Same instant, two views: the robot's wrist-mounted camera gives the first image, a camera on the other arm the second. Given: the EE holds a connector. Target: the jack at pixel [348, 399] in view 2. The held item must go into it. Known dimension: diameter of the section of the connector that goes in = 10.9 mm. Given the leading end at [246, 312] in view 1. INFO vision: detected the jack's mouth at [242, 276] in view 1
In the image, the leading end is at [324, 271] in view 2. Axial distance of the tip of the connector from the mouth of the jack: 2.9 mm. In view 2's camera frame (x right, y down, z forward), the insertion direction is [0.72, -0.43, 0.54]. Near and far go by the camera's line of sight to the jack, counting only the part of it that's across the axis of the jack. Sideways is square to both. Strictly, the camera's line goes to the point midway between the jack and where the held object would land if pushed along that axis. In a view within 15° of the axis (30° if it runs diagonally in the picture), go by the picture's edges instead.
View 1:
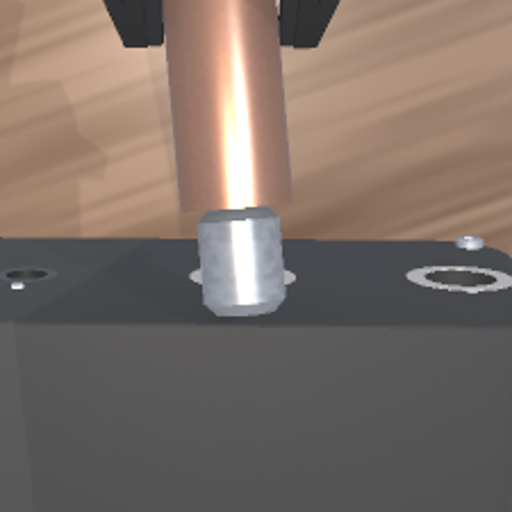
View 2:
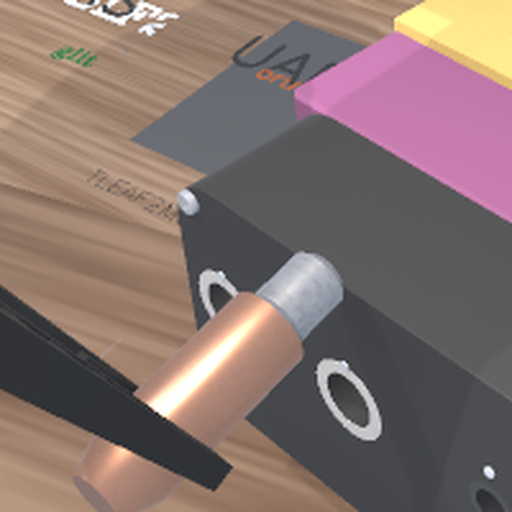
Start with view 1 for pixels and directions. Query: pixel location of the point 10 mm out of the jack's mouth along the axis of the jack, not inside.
[243, 215]
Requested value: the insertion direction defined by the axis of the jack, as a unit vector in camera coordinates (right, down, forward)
[0.00, 0.98, 0.20]
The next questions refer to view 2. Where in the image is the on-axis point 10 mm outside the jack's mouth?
[307, 430]
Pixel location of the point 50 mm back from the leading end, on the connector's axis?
[110, 485]
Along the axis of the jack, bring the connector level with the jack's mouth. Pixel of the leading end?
[337, 262]
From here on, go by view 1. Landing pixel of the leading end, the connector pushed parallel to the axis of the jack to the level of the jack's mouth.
[245, 333]
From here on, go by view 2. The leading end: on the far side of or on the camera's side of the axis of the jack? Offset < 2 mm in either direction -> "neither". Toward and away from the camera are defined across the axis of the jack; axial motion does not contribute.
camera's side
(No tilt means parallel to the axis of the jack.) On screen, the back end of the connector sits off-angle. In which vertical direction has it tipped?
Down
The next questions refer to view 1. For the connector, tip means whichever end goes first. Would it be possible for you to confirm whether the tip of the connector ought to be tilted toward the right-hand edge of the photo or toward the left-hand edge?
It ought to be tilted toward the left-hand edge.
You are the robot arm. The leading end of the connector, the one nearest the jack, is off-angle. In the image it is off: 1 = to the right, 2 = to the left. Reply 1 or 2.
1
